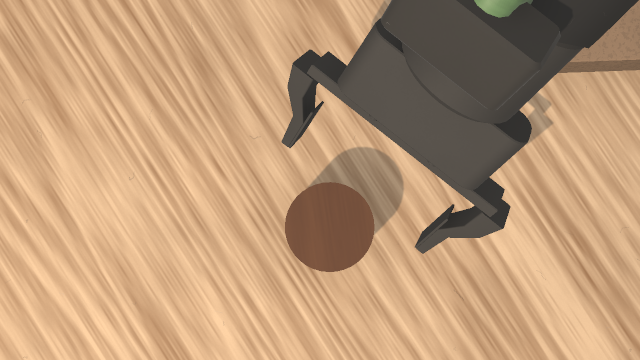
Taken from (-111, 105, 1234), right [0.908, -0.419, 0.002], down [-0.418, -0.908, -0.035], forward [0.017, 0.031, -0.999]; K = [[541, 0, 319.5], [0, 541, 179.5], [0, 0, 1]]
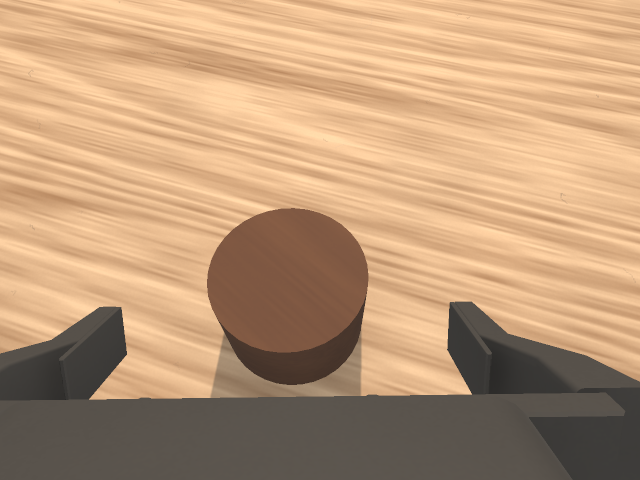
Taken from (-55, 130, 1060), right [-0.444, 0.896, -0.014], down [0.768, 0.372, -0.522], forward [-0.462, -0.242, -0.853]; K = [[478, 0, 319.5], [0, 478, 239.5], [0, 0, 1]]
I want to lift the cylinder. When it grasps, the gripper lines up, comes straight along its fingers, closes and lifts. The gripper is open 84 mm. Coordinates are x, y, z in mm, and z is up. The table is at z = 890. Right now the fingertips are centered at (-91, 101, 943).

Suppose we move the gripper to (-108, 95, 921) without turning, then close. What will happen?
It's held firmly, and lifts cleanly.

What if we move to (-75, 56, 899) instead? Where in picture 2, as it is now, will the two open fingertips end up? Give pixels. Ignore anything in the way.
(38, 361) and (281, 358)

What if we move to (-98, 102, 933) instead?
(157, 325) and (453, 321)
